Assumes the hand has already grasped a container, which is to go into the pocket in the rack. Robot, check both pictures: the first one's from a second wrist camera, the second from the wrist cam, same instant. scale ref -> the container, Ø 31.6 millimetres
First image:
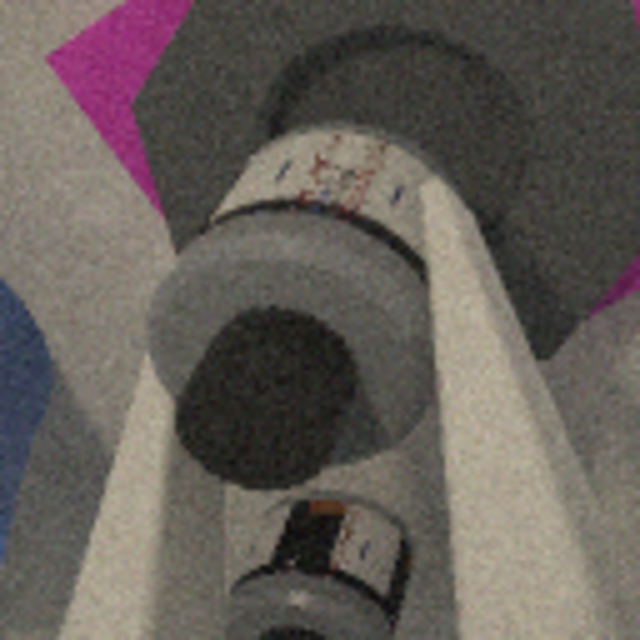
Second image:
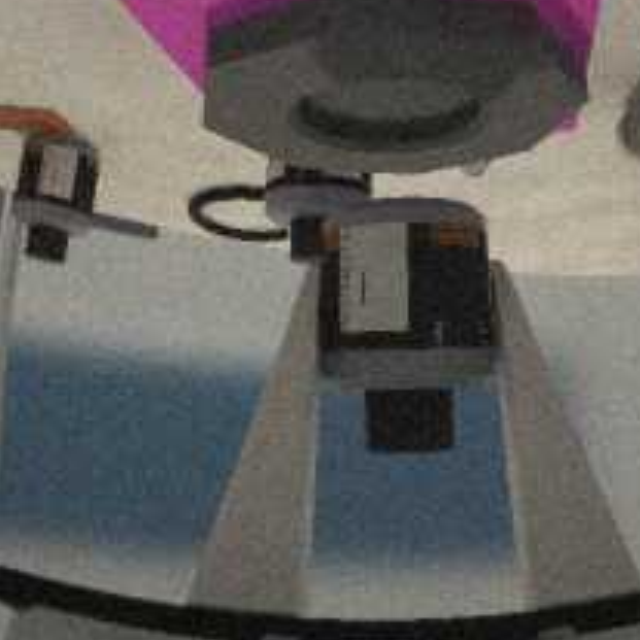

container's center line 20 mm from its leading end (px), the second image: (407, 313)
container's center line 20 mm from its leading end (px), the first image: (315, 300)
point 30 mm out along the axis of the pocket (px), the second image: (391, 263)
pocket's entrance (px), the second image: (389, 121)
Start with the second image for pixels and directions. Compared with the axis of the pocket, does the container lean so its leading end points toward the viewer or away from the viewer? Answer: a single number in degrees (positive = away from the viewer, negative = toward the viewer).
-0.1
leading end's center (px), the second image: (404, 214)
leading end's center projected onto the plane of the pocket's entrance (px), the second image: (402, 121)
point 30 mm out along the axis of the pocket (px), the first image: (353, 256)
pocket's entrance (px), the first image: (392, 159)
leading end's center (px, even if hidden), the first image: (349, 225)
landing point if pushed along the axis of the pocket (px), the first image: (375, 164)
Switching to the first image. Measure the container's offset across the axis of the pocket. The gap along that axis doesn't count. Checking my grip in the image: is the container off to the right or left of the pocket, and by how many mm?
Left, 2 mm
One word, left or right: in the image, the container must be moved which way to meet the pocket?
right
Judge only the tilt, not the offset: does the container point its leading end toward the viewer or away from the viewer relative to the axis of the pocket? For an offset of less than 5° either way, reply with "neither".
neither
